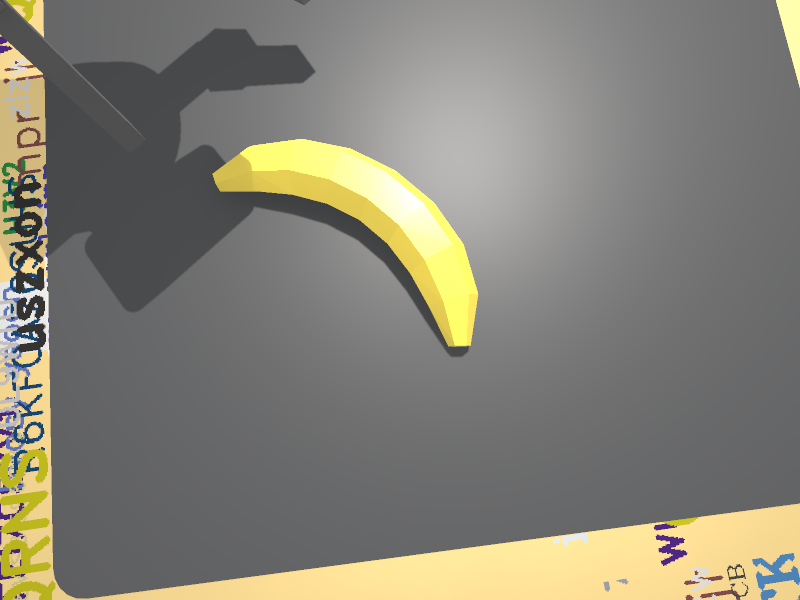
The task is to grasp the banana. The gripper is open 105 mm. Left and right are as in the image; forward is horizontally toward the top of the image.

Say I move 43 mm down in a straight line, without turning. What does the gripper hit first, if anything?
The table
